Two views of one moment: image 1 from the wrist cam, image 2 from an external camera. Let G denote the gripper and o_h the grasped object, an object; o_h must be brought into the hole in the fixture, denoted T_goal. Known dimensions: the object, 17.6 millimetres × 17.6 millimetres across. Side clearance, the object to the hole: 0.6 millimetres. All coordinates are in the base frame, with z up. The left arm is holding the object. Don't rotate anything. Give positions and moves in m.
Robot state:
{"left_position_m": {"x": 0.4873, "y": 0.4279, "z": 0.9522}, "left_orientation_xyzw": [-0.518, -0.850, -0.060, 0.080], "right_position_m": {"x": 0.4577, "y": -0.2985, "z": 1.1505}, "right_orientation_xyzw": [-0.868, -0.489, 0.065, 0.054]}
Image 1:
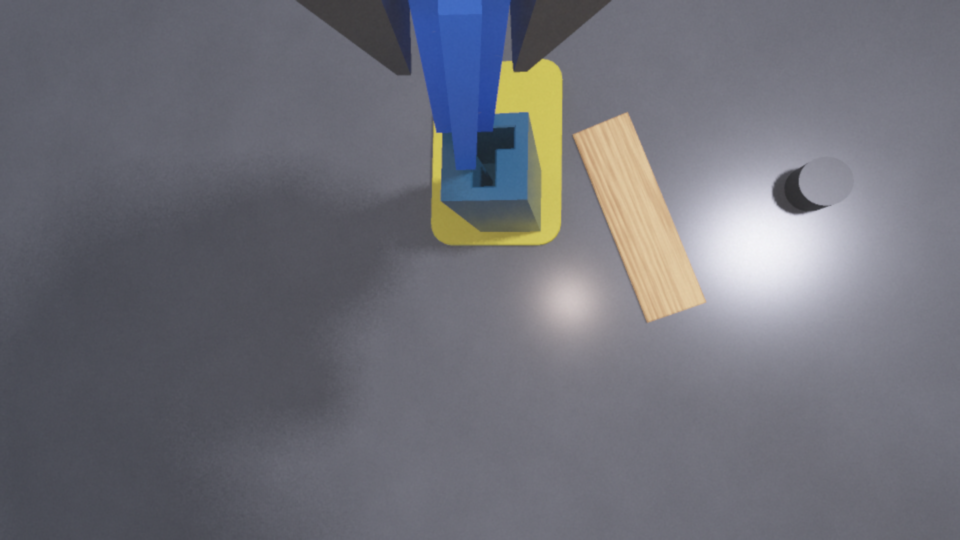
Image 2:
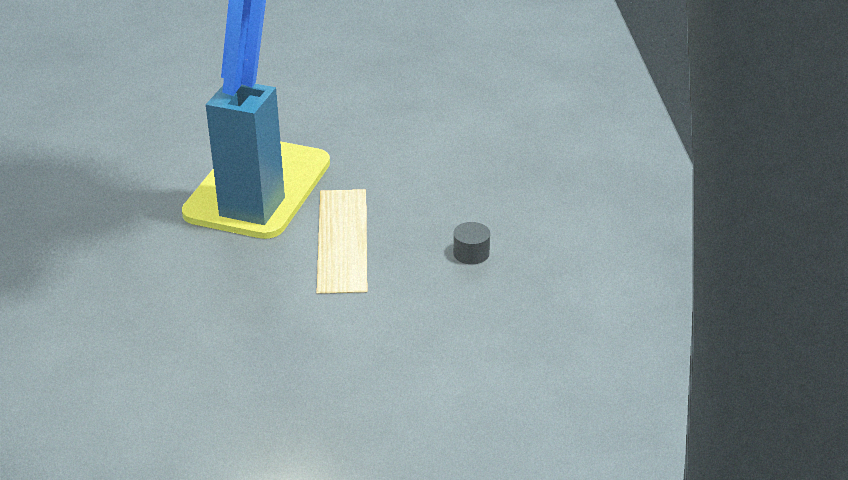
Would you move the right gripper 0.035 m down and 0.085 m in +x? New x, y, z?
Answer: {"x": 0.5427, "y": -0.2985, "z": 1.1155}
